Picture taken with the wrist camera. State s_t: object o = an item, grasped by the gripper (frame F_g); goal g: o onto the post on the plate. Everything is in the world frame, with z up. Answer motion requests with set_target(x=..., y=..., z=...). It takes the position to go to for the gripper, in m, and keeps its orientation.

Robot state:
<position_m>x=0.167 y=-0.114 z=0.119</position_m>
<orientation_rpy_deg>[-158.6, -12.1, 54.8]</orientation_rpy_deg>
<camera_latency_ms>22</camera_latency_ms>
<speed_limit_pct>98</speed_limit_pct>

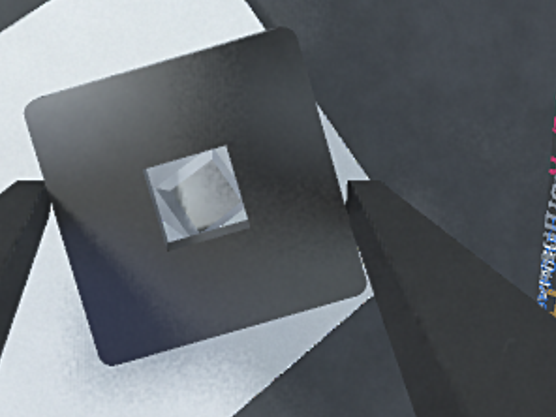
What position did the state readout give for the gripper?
x=0.167 y=-0.114 z=0.119
